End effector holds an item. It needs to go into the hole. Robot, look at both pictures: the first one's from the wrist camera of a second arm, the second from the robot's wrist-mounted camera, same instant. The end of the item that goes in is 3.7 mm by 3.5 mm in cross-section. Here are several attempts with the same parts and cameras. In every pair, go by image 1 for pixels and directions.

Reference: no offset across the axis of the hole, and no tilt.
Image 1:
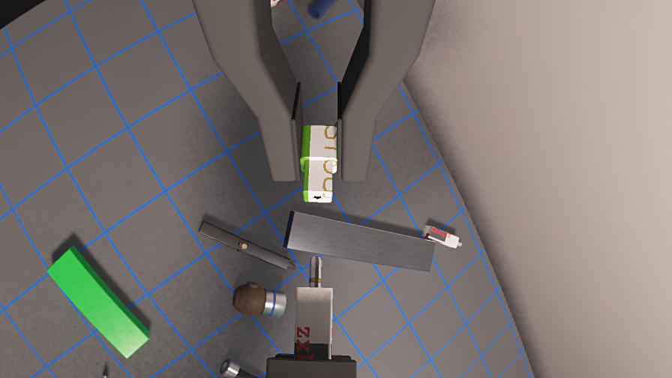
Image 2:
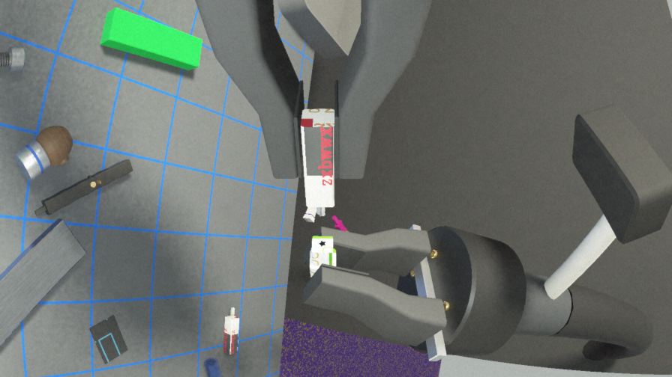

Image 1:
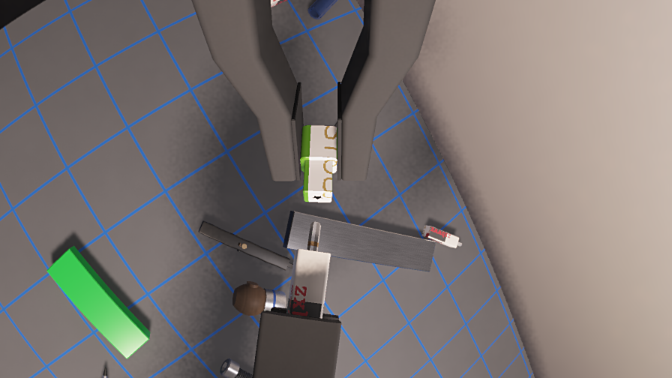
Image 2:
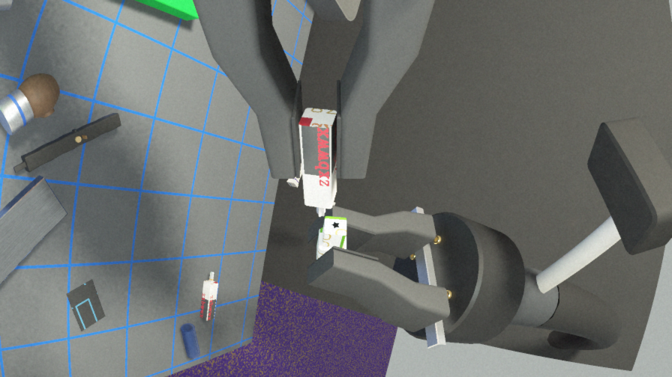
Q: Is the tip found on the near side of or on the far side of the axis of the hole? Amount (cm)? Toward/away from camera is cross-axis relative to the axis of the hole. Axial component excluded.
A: Far side, 0.68 cm

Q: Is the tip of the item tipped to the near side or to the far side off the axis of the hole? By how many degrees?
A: Near side, 7°

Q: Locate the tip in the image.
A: [316, 222]

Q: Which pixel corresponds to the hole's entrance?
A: [317, 197]

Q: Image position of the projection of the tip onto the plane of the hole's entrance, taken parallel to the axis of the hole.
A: [317, 204]

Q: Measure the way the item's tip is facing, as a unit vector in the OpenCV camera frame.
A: [0.12, -0.96, 0.25]

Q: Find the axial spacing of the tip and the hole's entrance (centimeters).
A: 0.65 cm

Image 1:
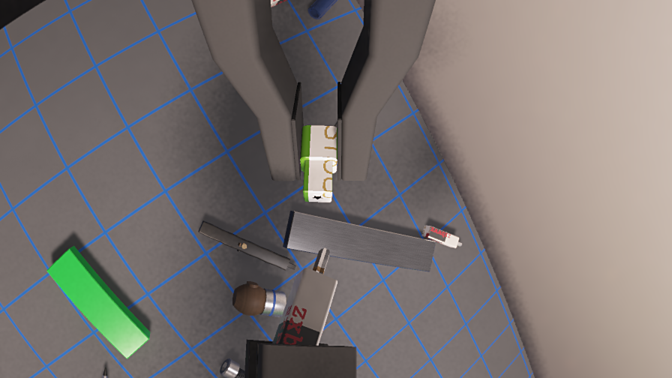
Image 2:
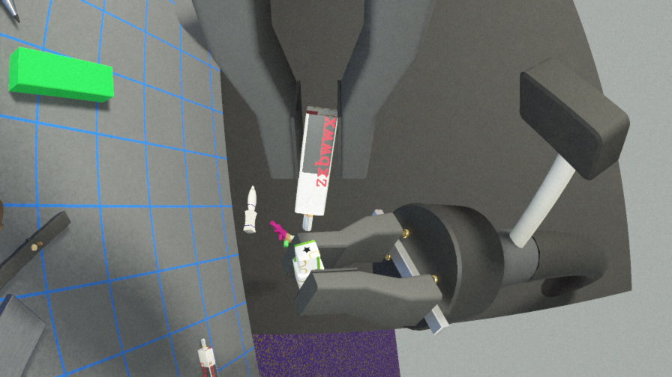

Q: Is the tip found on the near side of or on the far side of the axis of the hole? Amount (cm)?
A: Near side, 0.02 cm

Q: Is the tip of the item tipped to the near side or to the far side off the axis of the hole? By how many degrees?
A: Far side, 14°

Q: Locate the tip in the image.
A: [325, 249]

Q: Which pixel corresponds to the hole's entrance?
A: [317, 197]

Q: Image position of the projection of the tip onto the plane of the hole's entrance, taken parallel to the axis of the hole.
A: [327, 197]

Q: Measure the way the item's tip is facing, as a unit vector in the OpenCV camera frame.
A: [0.27, -0.78, 0.56]

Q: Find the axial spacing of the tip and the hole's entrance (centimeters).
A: 1.75 cm
